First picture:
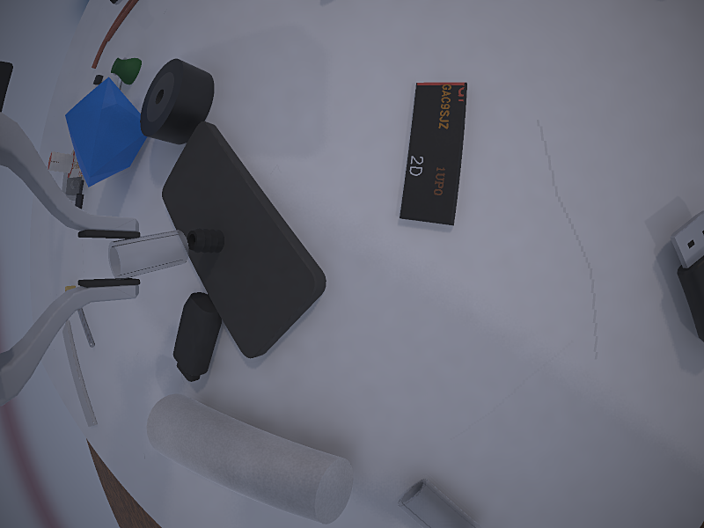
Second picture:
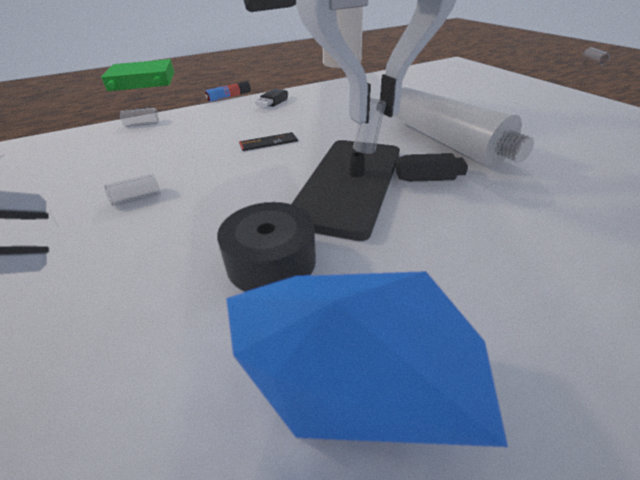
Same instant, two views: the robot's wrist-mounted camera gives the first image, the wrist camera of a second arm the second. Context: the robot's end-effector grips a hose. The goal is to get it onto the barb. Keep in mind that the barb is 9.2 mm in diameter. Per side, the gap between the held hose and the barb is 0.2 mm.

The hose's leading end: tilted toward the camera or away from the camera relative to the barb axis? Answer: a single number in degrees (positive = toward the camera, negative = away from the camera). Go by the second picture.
+6

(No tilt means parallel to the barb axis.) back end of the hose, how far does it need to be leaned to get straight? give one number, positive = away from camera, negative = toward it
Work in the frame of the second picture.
-6°

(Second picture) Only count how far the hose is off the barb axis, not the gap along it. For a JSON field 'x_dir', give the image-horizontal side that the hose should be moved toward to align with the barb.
left

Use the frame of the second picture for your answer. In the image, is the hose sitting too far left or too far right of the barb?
Right

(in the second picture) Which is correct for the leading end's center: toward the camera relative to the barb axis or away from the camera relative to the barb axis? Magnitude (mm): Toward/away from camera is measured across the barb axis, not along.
Toward, 1 mm

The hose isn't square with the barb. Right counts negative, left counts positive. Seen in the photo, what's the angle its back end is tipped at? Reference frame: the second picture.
-9°

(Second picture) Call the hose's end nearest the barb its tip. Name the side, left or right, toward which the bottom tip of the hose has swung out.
left
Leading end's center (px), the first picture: (180, 247)
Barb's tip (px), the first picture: (191, 240)
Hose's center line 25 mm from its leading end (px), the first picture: (119, 260)
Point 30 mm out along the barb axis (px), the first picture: (117, 237)
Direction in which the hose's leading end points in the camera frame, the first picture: [0.46, -0.20, 0.87]
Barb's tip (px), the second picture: (357, 154)
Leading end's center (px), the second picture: (364, 149)
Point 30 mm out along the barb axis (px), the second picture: (359, 102)
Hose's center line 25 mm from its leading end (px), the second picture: (373, 104)
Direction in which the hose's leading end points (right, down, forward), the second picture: [-0.13, 0.82, 0.56]
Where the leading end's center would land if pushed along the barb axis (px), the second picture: (363, 155)
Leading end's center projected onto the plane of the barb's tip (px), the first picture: (187, 247)

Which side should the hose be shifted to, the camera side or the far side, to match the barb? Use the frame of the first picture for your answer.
The camera side, 3 mm.

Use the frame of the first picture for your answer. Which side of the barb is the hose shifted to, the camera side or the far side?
The far side, 3 mm.
